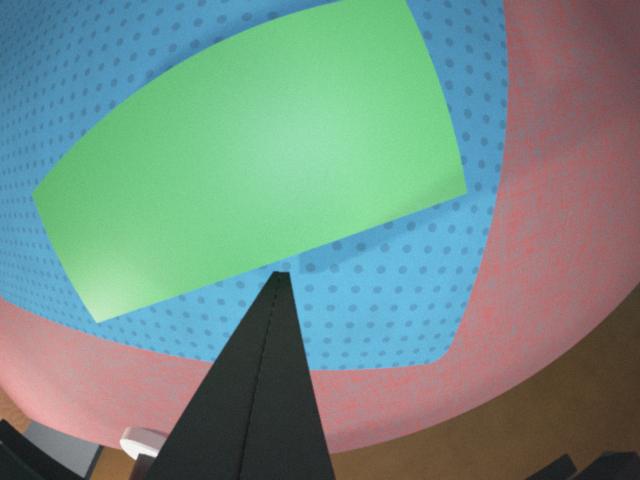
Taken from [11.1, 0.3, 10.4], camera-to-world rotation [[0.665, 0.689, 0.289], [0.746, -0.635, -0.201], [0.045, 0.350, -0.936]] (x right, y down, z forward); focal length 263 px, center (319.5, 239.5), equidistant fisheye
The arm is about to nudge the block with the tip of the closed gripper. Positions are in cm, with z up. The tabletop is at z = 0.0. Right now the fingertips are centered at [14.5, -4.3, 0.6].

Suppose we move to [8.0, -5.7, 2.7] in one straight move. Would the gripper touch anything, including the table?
Yes
